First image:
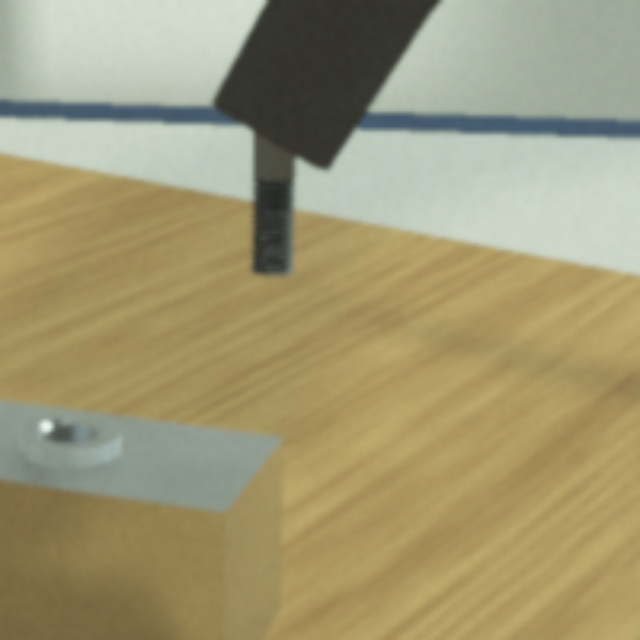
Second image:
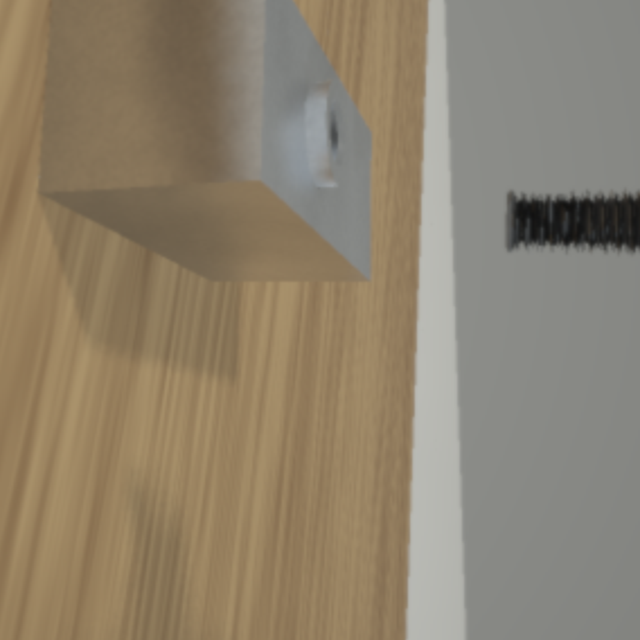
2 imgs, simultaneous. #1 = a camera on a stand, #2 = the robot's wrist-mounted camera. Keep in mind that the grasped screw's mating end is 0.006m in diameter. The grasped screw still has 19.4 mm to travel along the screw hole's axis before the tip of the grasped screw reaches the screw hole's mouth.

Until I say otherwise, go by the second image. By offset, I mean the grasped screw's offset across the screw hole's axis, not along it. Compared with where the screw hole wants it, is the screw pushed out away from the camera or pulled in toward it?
Pulled in
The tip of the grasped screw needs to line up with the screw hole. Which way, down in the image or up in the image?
up
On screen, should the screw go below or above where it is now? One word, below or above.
above
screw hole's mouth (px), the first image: (70,430)
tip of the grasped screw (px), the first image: (272,272)
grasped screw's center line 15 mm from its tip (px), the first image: (274,162)
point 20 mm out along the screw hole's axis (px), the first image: (67,287)
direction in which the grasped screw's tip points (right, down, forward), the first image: [-0.01, 0.96, 0.29]
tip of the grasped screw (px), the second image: (507,221)
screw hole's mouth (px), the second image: (337,133)
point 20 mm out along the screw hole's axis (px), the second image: (520,118)
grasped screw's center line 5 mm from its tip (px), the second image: (572,221)
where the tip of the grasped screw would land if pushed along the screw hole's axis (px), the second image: (292,227)
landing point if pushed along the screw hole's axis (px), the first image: (270,405)
